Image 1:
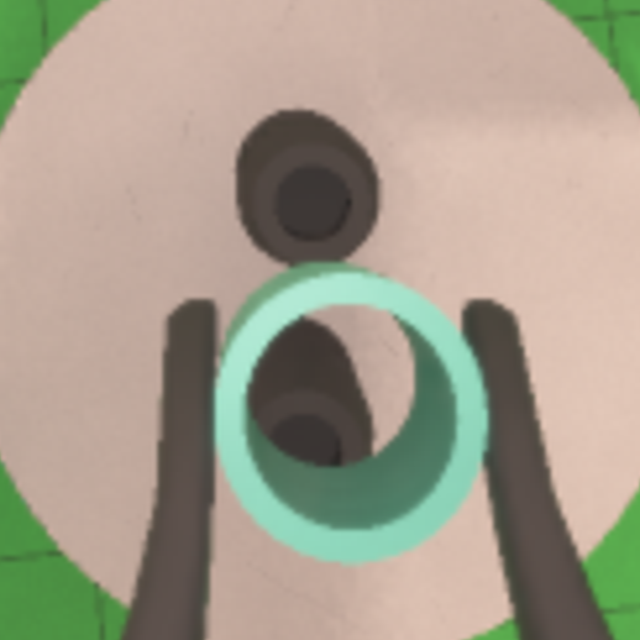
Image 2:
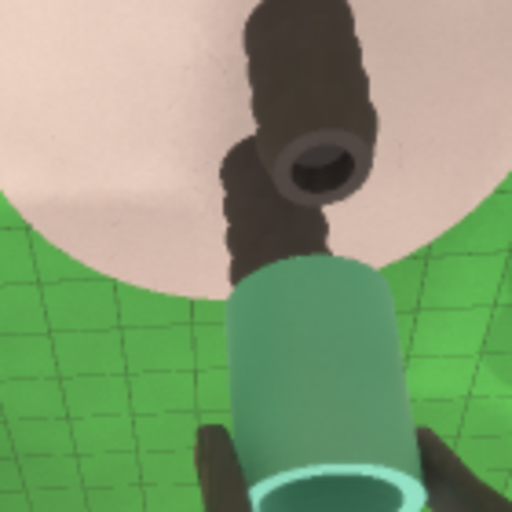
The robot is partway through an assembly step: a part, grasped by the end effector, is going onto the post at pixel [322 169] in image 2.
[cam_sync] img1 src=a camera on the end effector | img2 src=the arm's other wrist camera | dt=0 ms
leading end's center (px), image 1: (328, 375)
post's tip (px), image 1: (304, 453)
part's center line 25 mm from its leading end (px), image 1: (348, 412)
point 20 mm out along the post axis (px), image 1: (316, 523)
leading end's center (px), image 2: (306, 304)
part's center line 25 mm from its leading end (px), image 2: (328, 492)
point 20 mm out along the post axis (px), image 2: (343, 289)
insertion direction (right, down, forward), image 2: [0.04, -0.79, 0.61]
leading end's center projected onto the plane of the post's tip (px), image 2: (296, 232)
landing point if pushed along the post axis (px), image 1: (319, 344)

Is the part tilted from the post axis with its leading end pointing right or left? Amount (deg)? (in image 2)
right, 1°

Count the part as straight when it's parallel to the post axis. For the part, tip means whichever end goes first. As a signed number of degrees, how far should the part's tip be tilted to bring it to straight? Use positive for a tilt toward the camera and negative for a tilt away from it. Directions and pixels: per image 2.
-7°

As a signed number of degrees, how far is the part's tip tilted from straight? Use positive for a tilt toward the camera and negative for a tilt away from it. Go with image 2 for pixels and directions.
+7°

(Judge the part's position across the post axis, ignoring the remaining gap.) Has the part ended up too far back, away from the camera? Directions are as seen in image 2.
Yes

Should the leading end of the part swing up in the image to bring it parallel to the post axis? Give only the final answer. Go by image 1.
yes
